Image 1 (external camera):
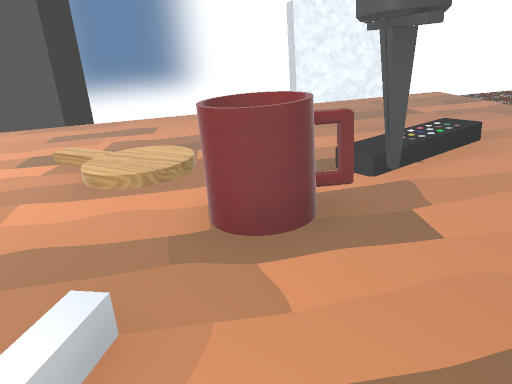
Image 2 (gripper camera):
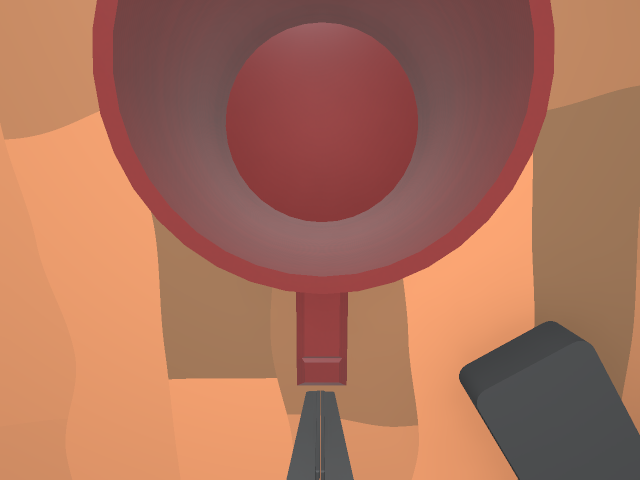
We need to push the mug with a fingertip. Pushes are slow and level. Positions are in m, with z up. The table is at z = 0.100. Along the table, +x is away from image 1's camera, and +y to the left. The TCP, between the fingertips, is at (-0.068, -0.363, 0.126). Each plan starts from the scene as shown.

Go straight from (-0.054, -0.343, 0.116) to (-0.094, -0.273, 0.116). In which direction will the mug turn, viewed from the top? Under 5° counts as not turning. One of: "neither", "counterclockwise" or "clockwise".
clockwise

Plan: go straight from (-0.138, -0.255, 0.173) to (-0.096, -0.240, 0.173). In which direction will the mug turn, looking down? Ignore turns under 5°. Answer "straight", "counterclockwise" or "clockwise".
clockwise

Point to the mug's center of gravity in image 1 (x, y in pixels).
(267, 166)

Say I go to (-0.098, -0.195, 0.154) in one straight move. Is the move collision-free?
No.
